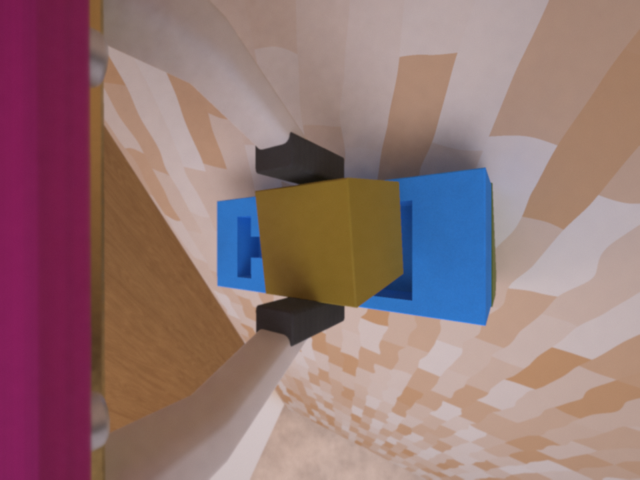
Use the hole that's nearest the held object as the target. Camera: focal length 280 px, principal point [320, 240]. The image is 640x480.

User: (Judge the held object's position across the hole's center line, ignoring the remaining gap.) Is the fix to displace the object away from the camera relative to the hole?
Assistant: Yes
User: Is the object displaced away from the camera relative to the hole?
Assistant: No
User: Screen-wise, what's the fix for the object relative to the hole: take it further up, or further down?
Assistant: Take it further down on the screen.
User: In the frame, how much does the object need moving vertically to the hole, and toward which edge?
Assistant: 8.7 mm, toward the bottom edge
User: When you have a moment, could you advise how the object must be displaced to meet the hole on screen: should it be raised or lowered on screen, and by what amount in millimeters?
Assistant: Lowered, 8.7 mm
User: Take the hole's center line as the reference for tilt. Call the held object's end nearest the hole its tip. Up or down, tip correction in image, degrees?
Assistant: Down 8°
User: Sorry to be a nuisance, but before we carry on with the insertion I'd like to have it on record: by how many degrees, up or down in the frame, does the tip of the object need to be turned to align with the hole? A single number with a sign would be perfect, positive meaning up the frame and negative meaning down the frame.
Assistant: -8°
